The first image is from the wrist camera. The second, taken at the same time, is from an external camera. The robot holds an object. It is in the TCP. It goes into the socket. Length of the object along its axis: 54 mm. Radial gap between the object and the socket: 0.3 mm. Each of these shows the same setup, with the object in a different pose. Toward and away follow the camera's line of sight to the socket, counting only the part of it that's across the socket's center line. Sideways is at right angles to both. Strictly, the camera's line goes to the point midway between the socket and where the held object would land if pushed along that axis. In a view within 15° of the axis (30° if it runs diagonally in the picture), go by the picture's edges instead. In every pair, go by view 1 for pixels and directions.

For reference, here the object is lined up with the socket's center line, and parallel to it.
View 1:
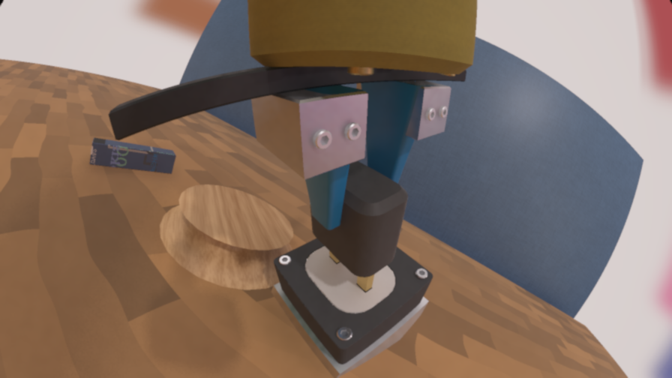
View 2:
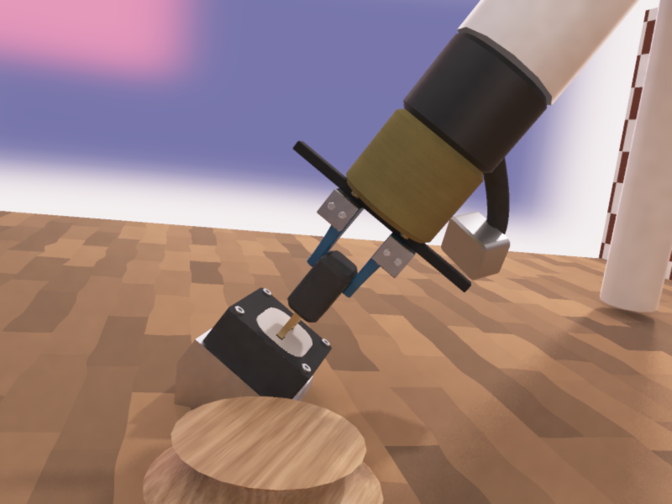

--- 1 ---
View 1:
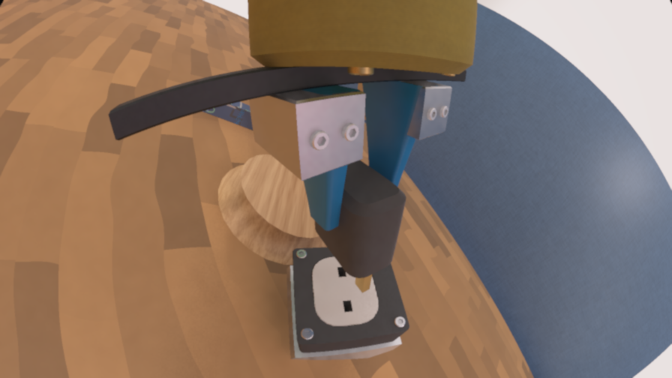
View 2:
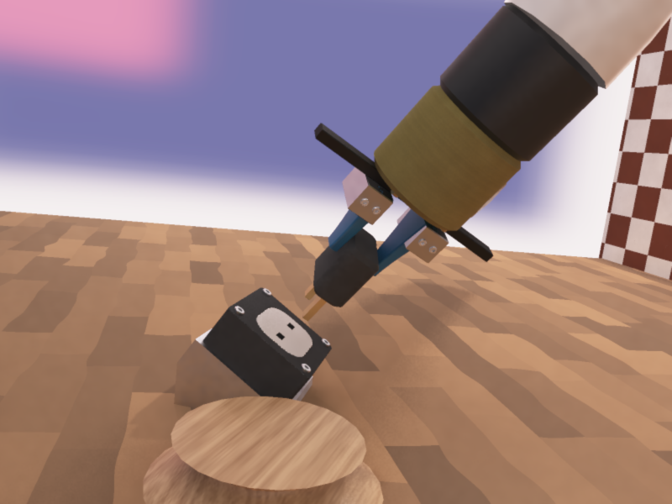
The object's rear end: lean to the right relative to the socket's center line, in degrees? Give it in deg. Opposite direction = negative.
-6.9

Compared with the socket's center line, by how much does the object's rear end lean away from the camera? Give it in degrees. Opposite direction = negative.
5.9

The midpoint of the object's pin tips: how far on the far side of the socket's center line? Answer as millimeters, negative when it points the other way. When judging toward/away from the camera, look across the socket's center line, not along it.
0

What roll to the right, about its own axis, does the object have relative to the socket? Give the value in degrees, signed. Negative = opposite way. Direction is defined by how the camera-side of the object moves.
21.4
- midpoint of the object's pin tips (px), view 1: (349, 271)
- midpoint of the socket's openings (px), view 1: (344, 288)
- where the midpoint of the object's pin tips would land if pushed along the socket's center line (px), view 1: (344, 288)
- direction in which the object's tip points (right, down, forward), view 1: [0.00, 0.83, 0.56]

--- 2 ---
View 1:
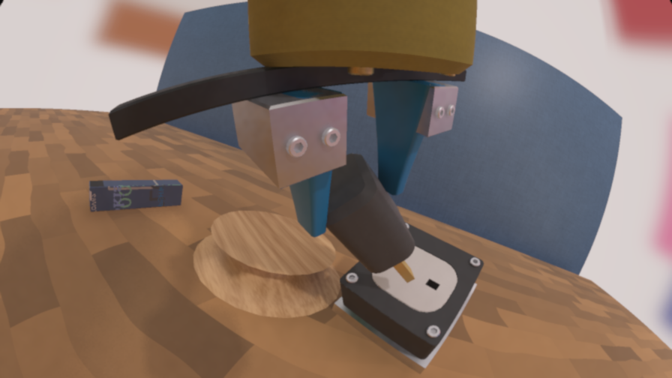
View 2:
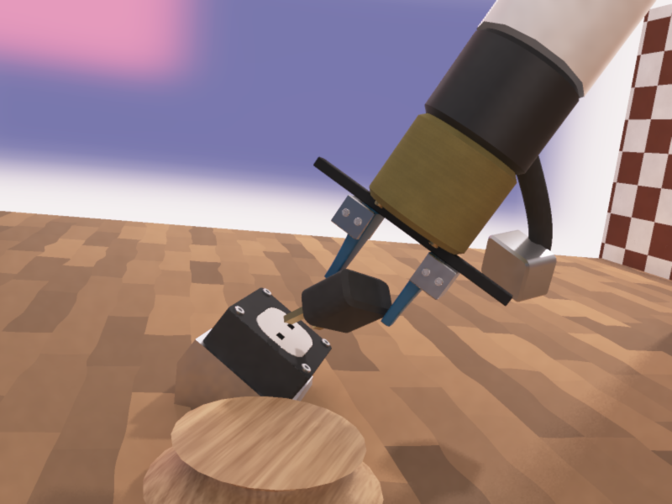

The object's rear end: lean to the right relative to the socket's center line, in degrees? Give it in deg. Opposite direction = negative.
-28.4

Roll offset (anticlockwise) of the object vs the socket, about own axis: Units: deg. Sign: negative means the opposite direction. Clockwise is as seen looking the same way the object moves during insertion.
-39.1
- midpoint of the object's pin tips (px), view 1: (402, 259)
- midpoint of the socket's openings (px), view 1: (415, 274)
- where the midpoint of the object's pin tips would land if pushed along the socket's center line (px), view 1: (400, 274)
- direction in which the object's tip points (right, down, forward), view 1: [0.57, 0.69, 0.45]

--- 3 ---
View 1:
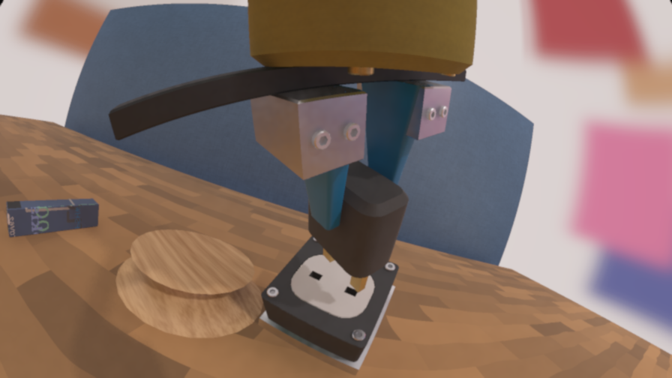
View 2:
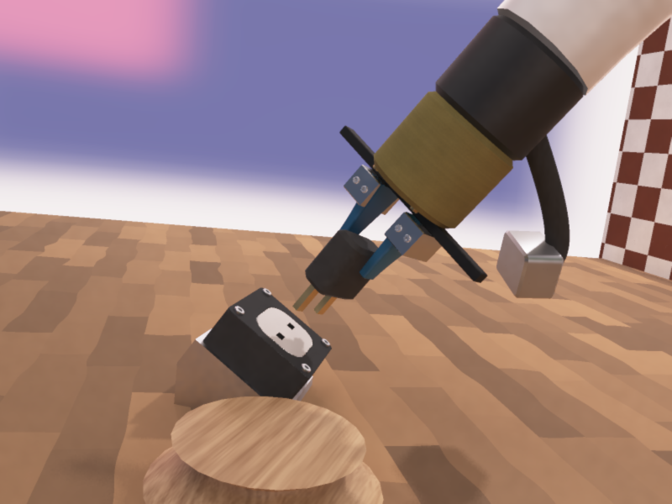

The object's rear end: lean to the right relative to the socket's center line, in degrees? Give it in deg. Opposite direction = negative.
-0.2

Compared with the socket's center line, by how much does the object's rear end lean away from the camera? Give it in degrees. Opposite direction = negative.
-0.6

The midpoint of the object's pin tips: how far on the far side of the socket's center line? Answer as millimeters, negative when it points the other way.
-4

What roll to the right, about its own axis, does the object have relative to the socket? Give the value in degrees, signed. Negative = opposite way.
-26.8
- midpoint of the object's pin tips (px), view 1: (342, 271)
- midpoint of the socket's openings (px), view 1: (333, 283)
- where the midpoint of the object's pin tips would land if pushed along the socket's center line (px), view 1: (339, 290)
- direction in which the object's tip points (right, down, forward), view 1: [-0.08, 0.82, 0.56]

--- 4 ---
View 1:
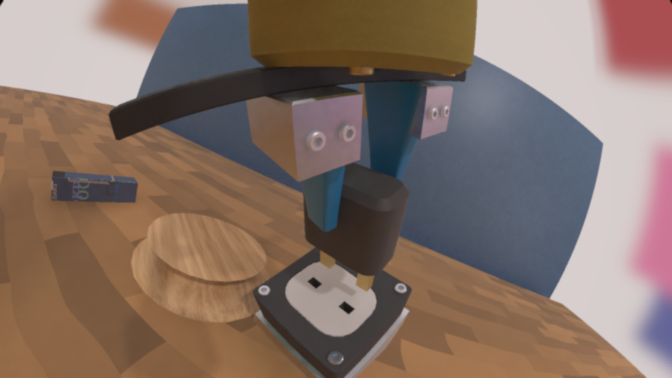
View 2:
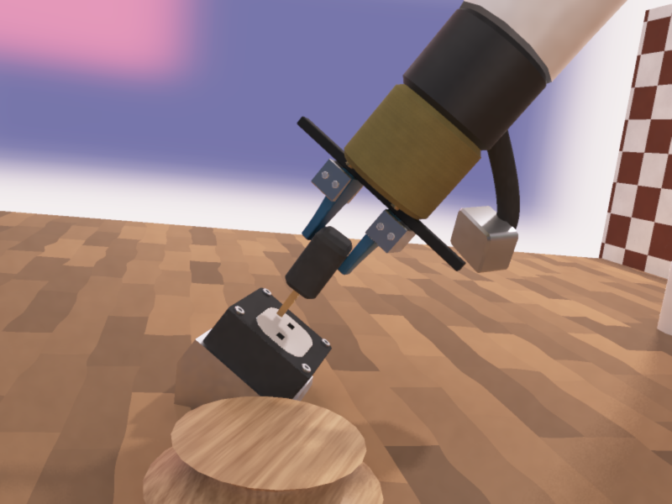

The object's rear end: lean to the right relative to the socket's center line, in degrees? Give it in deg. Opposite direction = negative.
1.6

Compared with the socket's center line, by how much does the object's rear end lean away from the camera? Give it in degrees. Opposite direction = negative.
1.8

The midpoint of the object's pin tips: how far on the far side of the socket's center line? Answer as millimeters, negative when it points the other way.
6

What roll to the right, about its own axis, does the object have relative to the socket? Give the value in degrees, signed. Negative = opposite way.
4.1
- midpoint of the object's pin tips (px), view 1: (344, 275)
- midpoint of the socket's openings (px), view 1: (329, 294)
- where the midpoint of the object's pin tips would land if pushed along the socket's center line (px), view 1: (344, 285)
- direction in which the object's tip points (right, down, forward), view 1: [-0.04, 0.85, 0.52]

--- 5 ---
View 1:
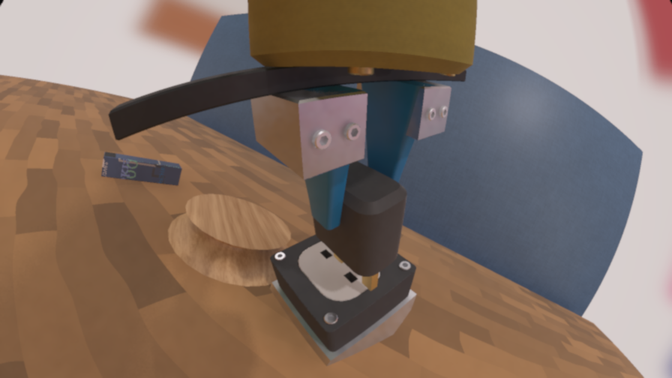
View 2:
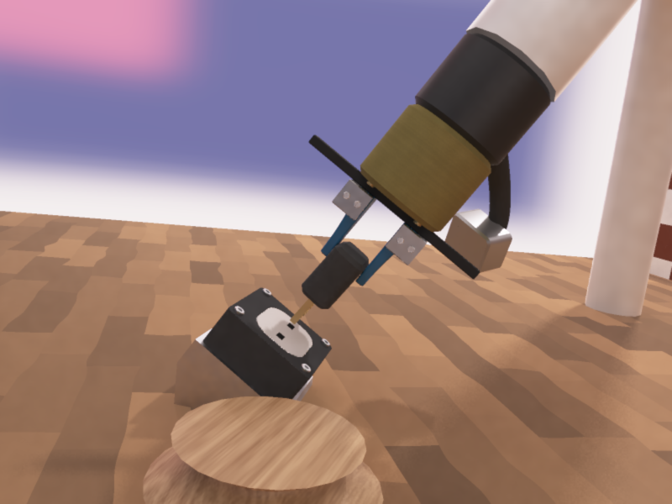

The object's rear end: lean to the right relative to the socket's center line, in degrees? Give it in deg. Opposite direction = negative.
-0.6

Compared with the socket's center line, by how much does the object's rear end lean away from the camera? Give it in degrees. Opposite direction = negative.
-2.7

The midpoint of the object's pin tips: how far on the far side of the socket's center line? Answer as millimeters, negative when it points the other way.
-10

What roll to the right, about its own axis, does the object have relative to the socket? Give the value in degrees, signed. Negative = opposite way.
0.0
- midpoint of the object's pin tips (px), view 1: (354, 271)
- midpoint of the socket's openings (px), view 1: (337, 265)
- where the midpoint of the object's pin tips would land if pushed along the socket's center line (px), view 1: (354, 279)
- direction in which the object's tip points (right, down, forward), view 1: [0.05, 0.83, 0.56]
